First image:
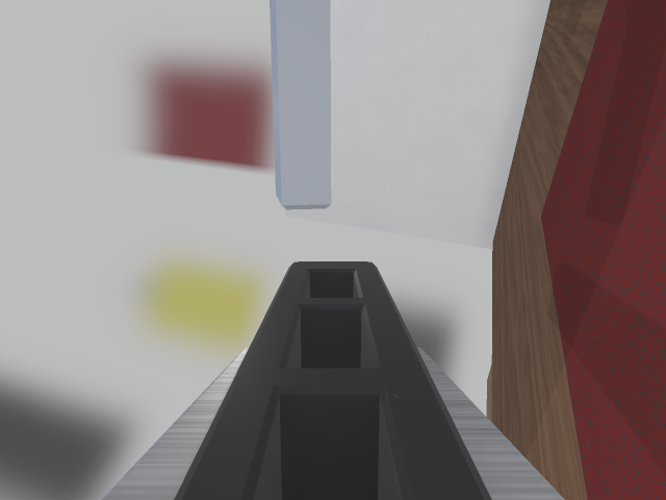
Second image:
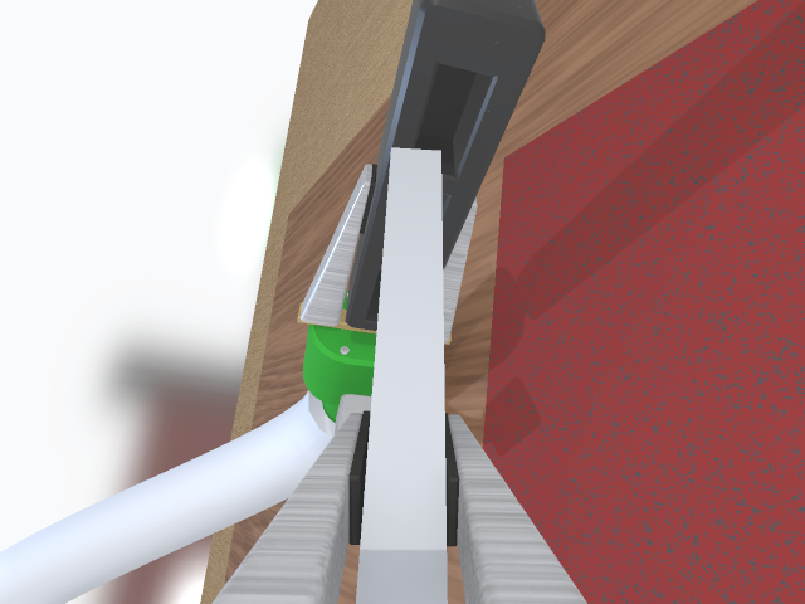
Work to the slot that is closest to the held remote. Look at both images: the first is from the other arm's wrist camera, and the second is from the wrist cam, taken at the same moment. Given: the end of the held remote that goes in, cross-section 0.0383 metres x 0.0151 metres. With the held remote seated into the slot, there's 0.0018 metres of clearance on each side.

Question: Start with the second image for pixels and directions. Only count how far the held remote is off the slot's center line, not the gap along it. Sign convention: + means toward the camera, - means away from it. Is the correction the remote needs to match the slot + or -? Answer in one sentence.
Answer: The correction is +.
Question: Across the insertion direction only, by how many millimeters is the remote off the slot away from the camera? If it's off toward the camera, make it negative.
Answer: +5.0 mm
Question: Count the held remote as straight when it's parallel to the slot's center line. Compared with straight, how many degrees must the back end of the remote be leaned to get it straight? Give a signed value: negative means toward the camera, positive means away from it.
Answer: -2.6°
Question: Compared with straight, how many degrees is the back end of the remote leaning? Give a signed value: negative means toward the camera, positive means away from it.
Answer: +2.6°
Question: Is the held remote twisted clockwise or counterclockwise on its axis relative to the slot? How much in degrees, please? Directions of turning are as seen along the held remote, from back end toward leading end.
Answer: 10.2° counterclockwise
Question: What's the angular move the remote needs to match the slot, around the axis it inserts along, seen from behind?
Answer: 10.2 degrees clockwise
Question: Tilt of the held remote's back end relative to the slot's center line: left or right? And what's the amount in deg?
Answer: 0.9° left
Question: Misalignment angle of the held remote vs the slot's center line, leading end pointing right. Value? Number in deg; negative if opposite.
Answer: 0.9
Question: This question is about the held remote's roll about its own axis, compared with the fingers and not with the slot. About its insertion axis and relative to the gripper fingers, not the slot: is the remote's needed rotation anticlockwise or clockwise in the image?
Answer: anticlockwise
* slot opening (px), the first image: (331, 281)
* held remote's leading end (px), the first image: (300, 203)
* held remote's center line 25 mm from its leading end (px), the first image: (298, 128)
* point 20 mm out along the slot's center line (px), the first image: (331, 228)
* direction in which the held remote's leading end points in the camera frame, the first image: [0.00, 0.98, 0.22]
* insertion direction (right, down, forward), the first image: [0.00, 0.99, 0.17]
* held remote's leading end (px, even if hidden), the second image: (412, 194)
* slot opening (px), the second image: (448, 127)
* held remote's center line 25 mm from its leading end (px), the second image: (410, 250)
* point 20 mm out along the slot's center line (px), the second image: (449, 161)
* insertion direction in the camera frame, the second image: [0.02, -0.78, 0.62]
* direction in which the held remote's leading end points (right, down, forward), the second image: [0.04, -0.81, 0.58]
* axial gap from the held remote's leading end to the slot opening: 30.0 mm
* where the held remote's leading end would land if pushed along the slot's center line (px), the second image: (413, 140)
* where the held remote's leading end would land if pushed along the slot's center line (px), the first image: (301, 287)
